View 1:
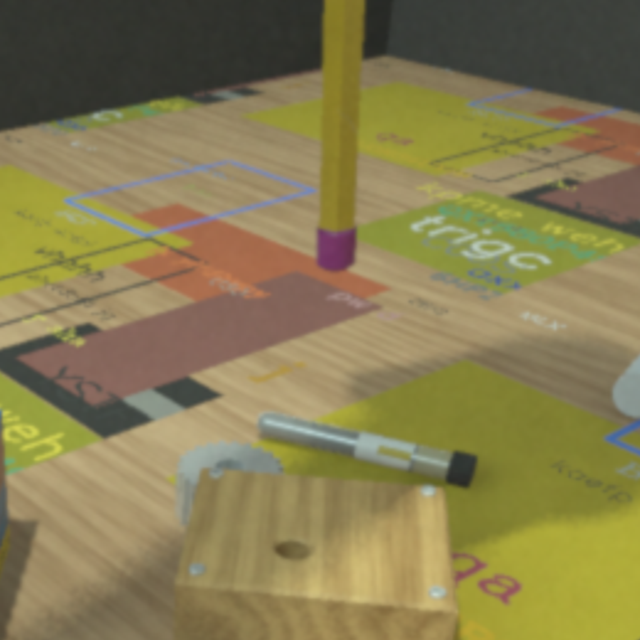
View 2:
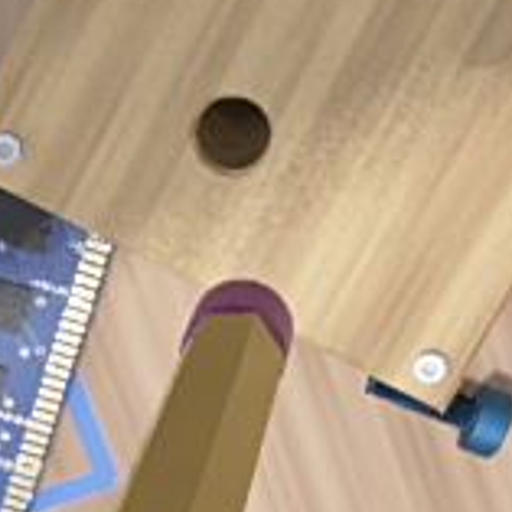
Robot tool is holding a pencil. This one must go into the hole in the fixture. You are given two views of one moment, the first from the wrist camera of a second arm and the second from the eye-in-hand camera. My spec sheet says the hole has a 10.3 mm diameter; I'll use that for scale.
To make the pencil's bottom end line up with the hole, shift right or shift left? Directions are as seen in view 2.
Left
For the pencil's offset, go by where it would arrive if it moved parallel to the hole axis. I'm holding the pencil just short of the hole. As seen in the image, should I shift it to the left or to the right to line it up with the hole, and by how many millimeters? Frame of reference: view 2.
To the left, 3.0 mm
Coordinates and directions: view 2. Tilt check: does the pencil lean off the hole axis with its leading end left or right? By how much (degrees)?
Right, 5 deg
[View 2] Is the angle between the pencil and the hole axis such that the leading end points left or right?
Right
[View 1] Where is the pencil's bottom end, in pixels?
[335, 265]
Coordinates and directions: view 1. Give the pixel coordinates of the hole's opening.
[293, 548]
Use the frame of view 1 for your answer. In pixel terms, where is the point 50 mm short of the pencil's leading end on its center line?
[342, 51]
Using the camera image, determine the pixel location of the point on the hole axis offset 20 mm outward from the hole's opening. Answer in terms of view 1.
[299, 488]
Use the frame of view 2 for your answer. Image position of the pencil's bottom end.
[243, 324]
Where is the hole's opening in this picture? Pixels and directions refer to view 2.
[233, 134]
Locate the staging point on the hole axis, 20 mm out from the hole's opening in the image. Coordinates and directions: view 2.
[229, 166]
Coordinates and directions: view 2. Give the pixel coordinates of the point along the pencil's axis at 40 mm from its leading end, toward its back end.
[189, 479]
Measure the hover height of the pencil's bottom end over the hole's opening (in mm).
84.4 mm
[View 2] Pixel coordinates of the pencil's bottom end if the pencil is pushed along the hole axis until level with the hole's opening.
[256, 140]
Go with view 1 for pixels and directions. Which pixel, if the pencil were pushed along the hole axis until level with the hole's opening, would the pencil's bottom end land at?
[304, 548]
